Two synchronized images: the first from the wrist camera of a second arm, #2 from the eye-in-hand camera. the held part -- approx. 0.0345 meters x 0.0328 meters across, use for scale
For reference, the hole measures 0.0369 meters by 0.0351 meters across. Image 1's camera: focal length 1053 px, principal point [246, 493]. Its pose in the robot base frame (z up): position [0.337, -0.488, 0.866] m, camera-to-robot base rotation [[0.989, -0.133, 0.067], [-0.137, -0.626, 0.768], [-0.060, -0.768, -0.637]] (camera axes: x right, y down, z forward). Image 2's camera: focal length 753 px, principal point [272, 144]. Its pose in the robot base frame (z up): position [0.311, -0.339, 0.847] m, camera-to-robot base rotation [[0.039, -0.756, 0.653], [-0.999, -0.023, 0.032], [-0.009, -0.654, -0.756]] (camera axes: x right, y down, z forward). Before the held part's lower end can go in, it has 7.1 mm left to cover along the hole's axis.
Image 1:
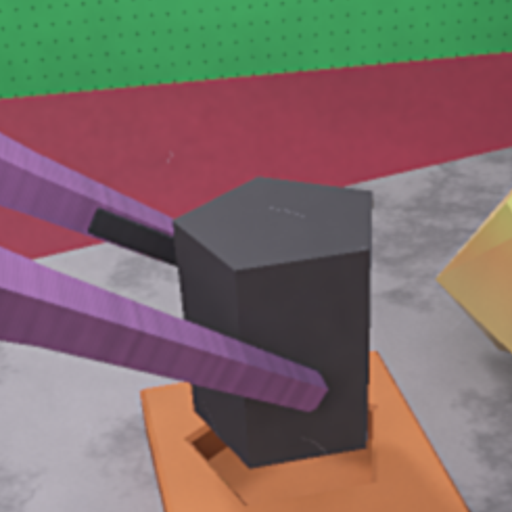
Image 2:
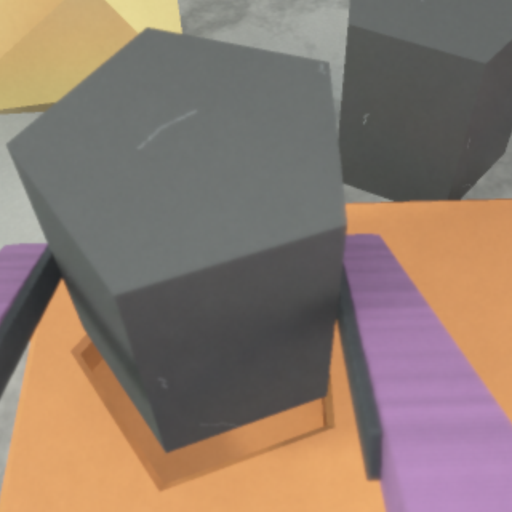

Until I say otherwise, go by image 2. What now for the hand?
It's lined up and straight, so slide it straight in.

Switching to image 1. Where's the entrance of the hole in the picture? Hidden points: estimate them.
[289, 440]

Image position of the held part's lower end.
[289, 412]

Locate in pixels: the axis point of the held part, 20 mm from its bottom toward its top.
[285, 319]

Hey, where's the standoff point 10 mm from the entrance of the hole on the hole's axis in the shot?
[288, 397]

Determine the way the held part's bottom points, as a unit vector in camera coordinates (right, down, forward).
[0.06, 0.77, 0.64]

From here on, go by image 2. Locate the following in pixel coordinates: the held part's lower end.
[214, 324]

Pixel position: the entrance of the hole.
[213, 347]

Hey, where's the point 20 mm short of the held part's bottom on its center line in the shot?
[203, 243]

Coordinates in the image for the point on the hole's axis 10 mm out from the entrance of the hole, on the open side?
[208, 313]

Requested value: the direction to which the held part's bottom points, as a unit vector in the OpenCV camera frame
[0.01, 0.65, 0.76]

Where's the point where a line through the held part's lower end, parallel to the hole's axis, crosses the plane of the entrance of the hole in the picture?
[218, 347]

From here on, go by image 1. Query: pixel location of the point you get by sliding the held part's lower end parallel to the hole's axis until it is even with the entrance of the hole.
[290, 442]
